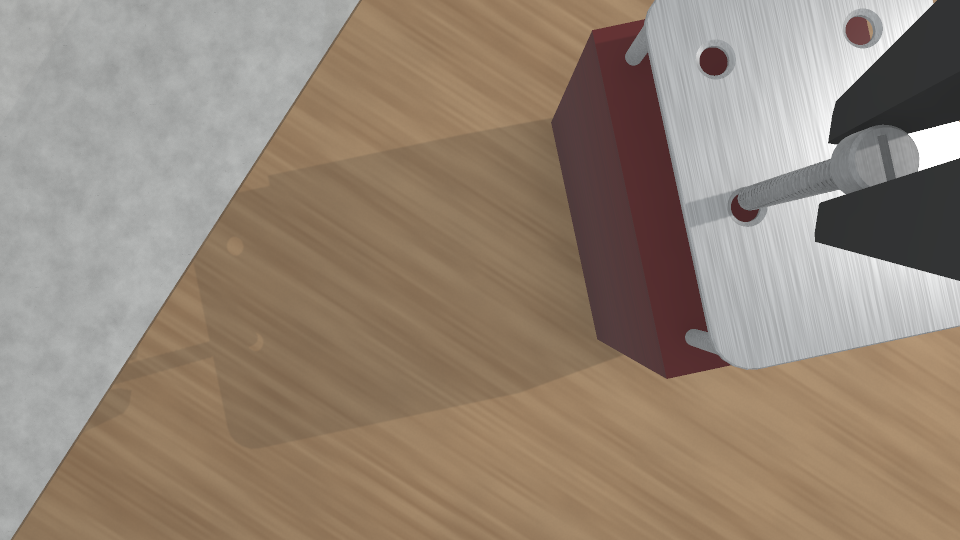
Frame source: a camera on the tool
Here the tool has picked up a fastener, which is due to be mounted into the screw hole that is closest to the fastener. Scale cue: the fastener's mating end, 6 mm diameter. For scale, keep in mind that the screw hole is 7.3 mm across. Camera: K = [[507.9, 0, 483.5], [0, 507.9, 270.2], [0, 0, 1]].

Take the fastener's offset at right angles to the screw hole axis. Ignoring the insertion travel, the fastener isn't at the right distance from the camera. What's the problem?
It's too far from the camera.

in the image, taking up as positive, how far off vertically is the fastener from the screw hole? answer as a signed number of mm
+2 mm

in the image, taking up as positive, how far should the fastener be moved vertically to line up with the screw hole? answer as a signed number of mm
-2 mm
